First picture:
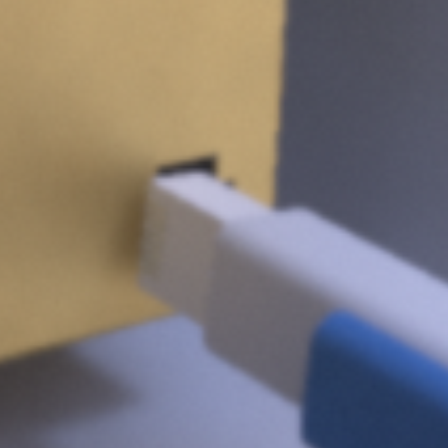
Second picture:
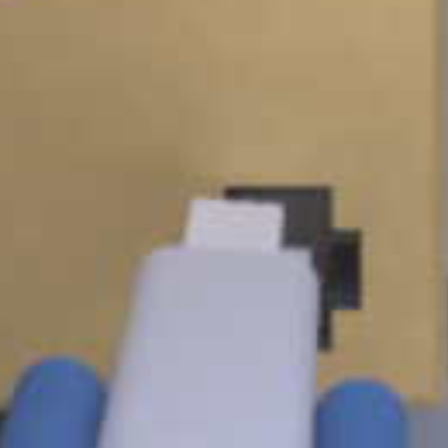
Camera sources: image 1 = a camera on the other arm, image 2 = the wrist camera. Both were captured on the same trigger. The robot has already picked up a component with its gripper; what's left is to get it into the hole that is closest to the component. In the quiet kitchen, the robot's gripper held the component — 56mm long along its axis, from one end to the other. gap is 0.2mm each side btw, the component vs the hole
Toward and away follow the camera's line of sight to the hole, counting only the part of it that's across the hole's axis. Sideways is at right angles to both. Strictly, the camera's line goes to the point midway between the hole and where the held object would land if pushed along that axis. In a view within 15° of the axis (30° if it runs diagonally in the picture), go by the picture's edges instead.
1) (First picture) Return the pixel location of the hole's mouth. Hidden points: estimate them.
(184, 218)
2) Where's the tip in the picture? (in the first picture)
(168, 228)
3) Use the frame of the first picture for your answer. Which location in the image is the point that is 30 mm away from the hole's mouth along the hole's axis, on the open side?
(366, 321)
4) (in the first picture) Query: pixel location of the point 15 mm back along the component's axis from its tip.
(255, 279)
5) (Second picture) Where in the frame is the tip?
(233, 275)
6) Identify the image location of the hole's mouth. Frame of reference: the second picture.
(279, 270)
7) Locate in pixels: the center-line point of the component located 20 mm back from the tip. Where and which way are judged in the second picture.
(221, 369)
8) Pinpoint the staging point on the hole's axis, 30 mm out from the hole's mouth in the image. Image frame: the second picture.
(266, 415)
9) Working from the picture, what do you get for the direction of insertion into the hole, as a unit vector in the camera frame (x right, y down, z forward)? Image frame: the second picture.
[-0.04, -0.35, 0.94]
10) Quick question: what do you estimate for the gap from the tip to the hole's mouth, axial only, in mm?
2 mm
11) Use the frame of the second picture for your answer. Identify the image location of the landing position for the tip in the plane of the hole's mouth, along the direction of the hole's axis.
(234, 267)
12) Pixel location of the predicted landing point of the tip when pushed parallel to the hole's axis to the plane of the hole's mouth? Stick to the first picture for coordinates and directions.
(158, 223)
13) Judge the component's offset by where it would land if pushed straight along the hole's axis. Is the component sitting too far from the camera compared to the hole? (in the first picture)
No
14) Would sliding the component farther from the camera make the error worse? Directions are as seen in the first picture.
No
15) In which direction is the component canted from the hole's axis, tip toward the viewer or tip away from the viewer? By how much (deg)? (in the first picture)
0°
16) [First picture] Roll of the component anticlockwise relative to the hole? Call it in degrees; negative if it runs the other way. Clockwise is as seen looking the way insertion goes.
-5
